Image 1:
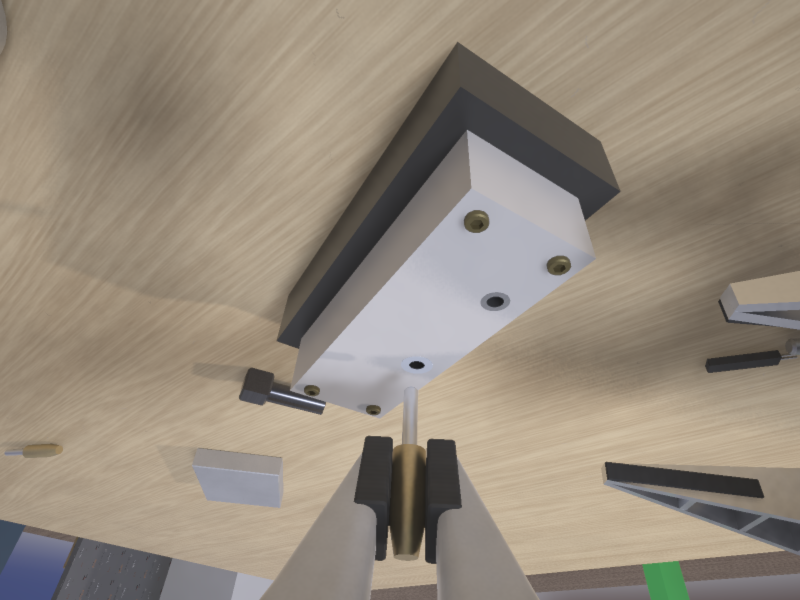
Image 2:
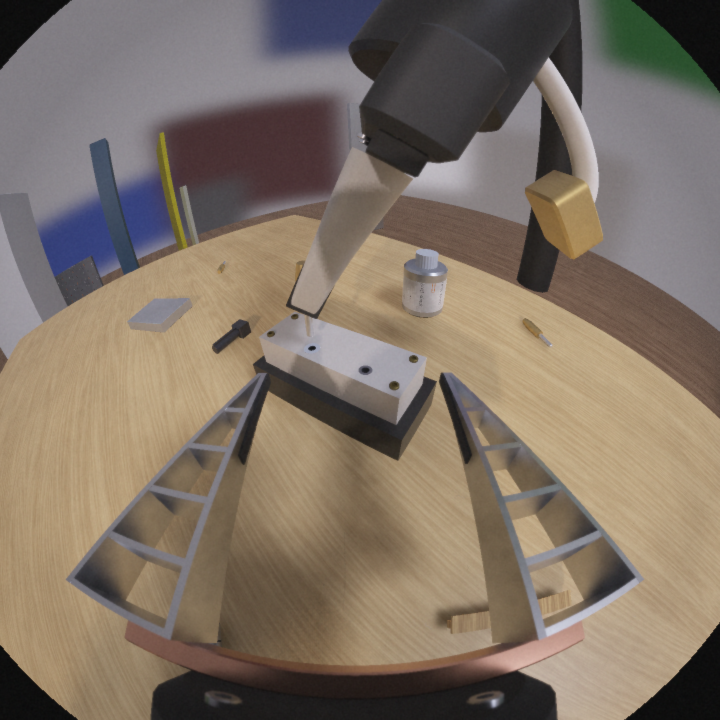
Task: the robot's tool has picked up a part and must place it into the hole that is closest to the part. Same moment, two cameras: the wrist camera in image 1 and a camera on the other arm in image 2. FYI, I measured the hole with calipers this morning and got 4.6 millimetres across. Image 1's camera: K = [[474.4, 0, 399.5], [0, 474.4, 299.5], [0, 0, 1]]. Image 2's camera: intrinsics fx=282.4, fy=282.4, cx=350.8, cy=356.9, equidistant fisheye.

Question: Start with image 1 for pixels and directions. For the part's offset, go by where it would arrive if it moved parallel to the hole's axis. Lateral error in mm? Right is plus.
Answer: -1.4 mm
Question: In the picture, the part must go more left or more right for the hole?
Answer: More right
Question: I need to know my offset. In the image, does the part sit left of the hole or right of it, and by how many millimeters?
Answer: Left of it, 1.4 mm
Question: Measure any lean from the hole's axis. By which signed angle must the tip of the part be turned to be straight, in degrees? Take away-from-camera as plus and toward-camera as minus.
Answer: -2°
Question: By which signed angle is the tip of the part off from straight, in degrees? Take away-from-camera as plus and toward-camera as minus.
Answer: +2°
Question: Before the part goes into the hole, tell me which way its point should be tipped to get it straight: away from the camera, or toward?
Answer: Toward
